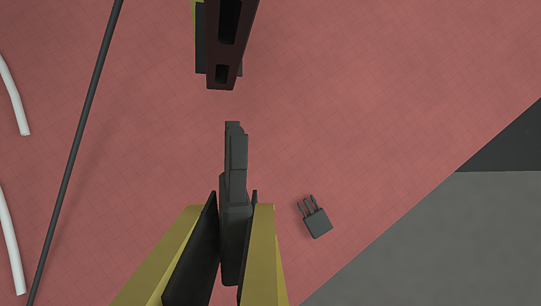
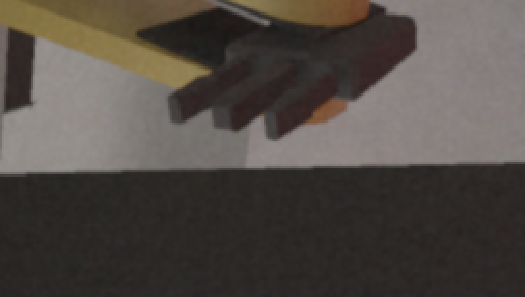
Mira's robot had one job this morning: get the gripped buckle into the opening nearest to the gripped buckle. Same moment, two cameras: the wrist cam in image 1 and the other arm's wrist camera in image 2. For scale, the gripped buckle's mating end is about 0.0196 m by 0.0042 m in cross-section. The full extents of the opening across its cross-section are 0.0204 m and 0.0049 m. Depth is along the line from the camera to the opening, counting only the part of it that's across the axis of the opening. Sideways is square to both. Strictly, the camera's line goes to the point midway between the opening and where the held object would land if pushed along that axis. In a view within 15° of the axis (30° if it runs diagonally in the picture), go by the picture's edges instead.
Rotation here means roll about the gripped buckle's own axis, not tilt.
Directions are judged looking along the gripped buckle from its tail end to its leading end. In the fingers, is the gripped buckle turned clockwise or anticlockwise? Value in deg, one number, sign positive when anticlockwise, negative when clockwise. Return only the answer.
-14
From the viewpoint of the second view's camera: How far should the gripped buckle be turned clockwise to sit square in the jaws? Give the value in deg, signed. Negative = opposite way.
14
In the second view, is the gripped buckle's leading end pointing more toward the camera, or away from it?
Toward
